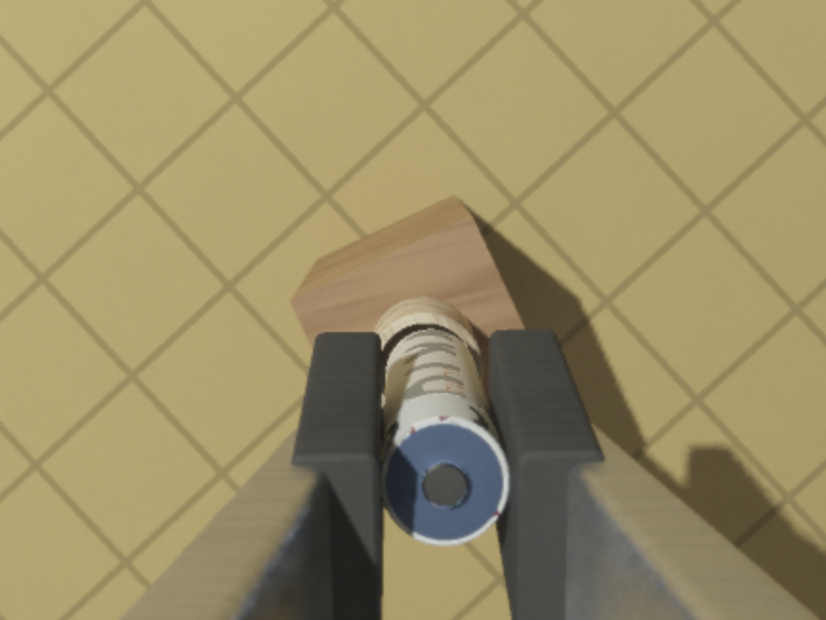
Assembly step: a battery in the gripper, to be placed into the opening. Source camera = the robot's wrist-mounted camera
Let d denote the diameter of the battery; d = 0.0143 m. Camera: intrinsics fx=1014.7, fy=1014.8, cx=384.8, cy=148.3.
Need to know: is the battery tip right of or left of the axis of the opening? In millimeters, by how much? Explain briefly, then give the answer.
Tip at [431, 373], opening at [425, 371]
Gap along the axis ≈ 3.9 mm
Pushed straight in, it lands at [430, 368]
Its miss has a component of 4.9 px right
Scale that way ≈ 6.17 px/mm
Offset = 4.9 / 6.17 = 0.8 mm
So: right, 0.8 mm
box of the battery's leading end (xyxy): [386, 328, 476, 418]
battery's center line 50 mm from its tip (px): [444, 482]
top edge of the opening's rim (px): [425, 322]
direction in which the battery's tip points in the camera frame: [0.02, -0.02, 1.00]
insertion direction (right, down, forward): [0.02, -0.02, 1.00]
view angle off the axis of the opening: 13 degrees
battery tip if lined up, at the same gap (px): [426, 376]
